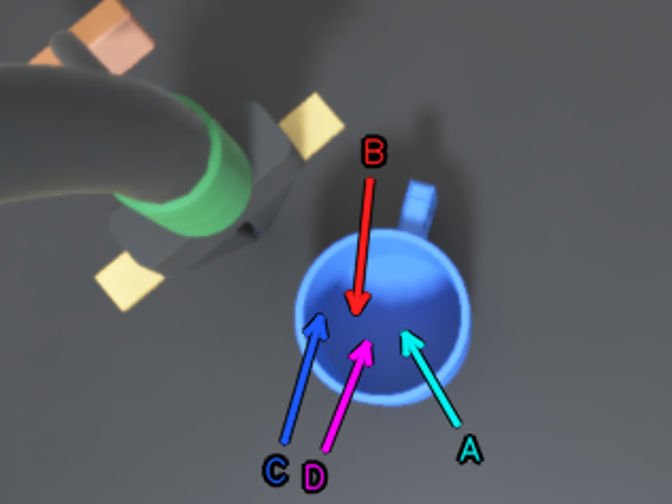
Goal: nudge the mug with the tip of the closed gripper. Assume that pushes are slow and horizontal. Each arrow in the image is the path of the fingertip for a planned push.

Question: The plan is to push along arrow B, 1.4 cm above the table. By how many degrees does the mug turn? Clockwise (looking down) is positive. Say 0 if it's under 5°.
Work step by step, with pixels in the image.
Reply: The push goes from (369, 180) to (356, 311).
In the image, it goes mostly down.
The center of mass is at (392, 311).
The push's line passes left of the center of mass.
Pushing down, left of the center of mass, turns it counterclockwise.
Answer: -33
